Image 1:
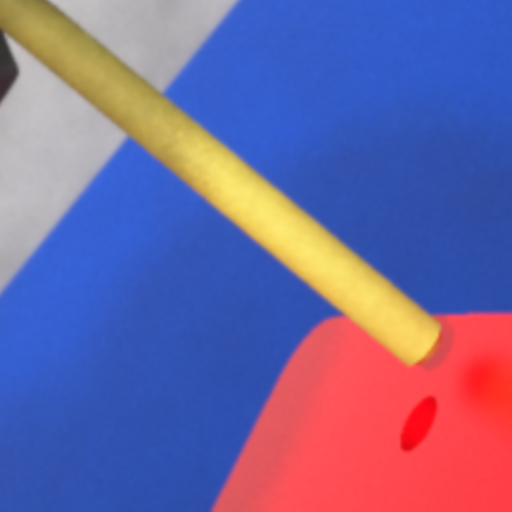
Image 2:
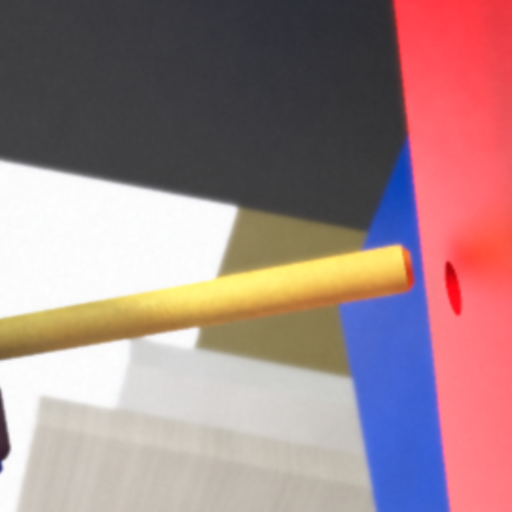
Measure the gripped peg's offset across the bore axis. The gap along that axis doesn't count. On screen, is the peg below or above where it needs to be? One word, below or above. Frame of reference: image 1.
above

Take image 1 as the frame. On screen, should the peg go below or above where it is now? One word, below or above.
below

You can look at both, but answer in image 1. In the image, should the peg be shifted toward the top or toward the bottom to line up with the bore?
Toward the bottom

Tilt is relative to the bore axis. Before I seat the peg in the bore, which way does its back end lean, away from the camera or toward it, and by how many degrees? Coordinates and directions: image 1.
Away from the camera, by 4 degrees.

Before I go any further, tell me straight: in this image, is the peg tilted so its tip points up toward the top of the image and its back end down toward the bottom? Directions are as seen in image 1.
No

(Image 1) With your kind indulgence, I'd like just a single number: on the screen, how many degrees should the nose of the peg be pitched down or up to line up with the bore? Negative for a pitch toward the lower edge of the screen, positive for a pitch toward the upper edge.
+7°

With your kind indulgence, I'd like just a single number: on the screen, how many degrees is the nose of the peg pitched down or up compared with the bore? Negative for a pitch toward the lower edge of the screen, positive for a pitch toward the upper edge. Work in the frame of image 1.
-7°
